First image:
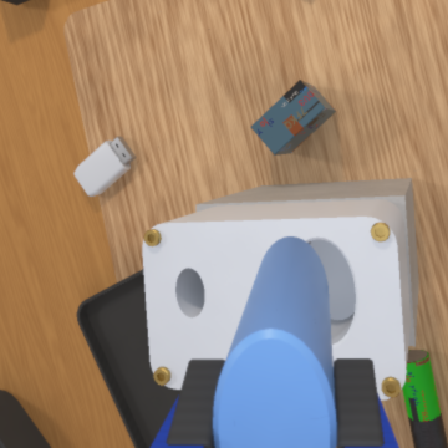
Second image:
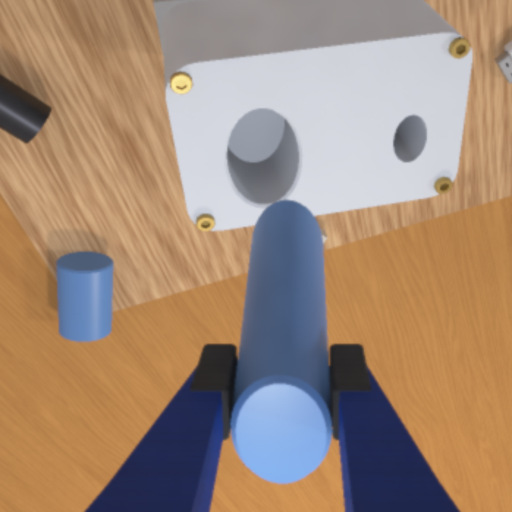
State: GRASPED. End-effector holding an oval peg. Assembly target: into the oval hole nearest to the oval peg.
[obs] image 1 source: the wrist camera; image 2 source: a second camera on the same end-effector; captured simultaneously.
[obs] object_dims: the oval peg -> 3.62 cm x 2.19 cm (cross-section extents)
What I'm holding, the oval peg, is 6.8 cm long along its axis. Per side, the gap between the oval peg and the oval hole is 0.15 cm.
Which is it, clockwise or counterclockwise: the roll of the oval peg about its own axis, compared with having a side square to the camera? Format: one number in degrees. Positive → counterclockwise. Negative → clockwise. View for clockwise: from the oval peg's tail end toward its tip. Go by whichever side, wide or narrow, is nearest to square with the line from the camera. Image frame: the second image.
2
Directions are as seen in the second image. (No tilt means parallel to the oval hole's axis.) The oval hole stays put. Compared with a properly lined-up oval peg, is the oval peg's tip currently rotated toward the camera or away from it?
The tip is rotated 6° away from the camera.
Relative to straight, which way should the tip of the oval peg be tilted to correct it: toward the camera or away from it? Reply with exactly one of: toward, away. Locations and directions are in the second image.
toward
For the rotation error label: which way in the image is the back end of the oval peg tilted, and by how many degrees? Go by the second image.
Left, 10°
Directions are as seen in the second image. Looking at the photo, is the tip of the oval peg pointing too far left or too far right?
It's pointing too far right.
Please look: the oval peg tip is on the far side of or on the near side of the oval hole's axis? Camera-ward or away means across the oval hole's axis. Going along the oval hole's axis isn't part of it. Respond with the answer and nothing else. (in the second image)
Far side
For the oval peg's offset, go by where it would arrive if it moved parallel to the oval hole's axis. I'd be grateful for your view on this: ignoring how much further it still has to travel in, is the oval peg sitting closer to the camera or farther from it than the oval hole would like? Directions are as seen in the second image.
farther
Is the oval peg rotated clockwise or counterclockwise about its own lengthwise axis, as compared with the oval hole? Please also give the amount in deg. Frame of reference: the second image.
3° clockwise
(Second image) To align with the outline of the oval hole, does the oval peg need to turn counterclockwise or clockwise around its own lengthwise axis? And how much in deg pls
3° counterclockwise
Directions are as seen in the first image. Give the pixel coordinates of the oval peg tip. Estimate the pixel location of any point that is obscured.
(292, 294)
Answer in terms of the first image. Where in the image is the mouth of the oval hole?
(321, 293)
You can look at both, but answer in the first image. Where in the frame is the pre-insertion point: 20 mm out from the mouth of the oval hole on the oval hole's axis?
(309, 310)
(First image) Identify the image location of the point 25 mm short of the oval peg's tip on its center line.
(287, 329)
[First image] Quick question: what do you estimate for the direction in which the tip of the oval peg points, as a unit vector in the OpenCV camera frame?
[0.06, -0.08, 0.99]
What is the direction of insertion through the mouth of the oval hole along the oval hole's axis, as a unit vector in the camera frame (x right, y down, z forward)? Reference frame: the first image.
[0.26, -0.02, 0.97]
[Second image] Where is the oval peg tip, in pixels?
(287, 247)
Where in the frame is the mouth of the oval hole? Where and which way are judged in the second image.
(263, 160)
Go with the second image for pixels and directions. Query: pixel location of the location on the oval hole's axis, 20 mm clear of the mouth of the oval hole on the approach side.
(273, 194)
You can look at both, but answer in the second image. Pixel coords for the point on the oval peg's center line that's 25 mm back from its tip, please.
(285, 302)
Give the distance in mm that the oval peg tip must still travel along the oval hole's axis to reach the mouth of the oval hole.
35 mm
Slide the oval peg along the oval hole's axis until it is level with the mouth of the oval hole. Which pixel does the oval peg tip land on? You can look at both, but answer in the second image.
(269, 183)
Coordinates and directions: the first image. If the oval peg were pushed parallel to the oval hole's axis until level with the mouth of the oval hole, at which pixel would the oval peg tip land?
(316, 266)
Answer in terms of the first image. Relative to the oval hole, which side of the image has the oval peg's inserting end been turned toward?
Left
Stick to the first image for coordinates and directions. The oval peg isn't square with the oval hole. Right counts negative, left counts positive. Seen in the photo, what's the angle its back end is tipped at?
-12°
